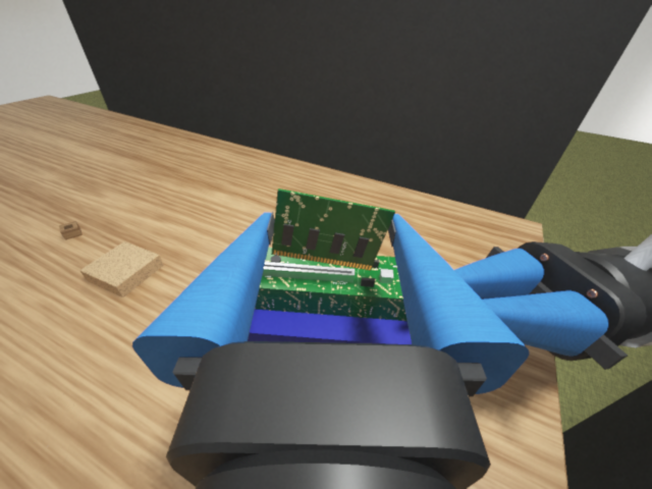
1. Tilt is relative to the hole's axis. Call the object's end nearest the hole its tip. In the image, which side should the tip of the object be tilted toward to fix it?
Right
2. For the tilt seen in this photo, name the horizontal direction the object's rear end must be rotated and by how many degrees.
Left, 8.8°
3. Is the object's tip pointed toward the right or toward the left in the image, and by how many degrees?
Toward the left, 8.8°
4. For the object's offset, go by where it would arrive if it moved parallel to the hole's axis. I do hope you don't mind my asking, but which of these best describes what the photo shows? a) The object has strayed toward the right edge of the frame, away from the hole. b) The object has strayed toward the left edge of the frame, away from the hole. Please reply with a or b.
a
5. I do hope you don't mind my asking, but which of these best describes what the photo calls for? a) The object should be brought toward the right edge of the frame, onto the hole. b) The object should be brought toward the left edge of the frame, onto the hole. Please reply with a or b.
b
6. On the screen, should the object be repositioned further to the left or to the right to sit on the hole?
It should be repositioned further to the left.
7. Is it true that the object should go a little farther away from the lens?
Yes
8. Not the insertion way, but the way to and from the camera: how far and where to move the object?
6.6 mm farther from the camera
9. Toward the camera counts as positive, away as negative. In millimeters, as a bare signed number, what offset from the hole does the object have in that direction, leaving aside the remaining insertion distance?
6.6
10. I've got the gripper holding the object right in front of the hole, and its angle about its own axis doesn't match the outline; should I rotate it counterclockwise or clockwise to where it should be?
Rotate it 2.5° clockwise.
